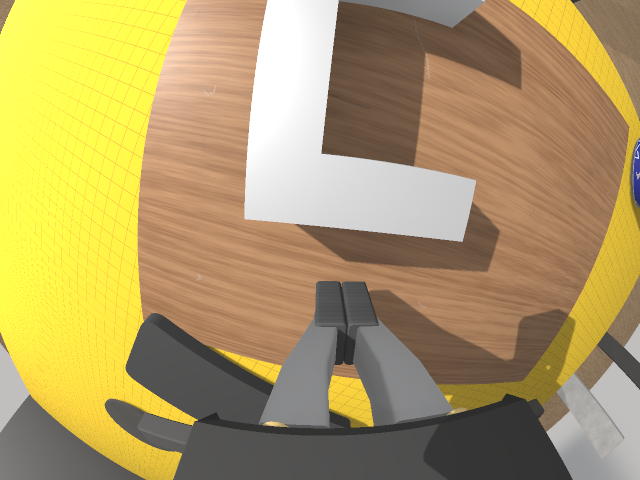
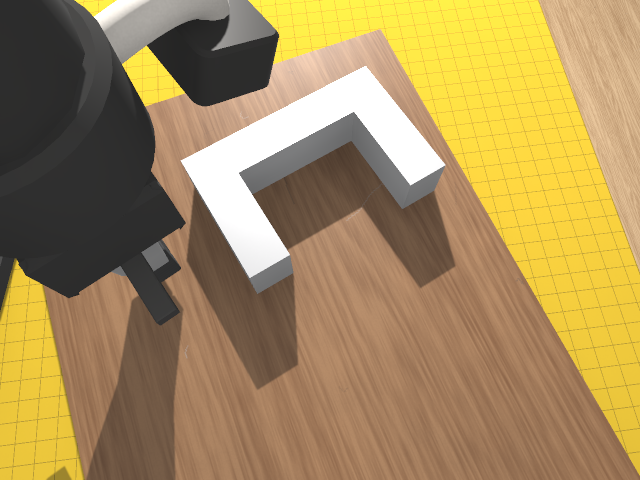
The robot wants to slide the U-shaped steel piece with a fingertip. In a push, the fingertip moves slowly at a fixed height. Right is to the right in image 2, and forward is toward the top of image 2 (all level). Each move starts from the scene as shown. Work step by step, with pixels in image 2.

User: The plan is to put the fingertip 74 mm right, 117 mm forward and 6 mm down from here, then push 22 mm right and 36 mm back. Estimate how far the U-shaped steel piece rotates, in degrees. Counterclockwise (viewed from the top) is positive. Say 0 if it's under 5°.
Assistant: Center of mass: [305, 164]
Path: [301, 87] to [338, 137]
Looking along the push, its line passes 28 mm left of the center of mass.
Pushing on the left turns it clockwise.
Answer: -21

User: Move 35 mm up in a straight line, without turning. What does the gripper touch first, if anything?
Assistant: Path of the gripper's tip: [155, 264] to [130, 240]
Height above the table: 11 mm to 47 mm
Nothing is in the way.
Answer: Nothing
